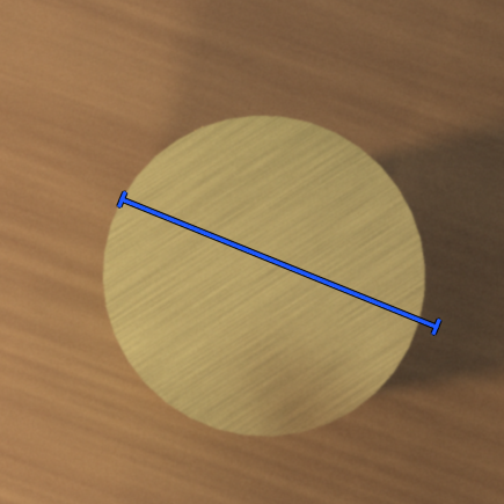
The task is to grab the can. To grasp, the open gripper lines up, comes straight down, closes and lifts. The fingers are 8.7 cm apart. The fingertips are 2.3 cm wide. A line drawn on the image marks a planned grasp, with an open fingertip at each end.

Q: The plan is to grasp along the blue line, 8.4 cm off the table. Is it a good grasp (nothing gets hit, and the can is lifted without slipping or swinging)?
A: Yes
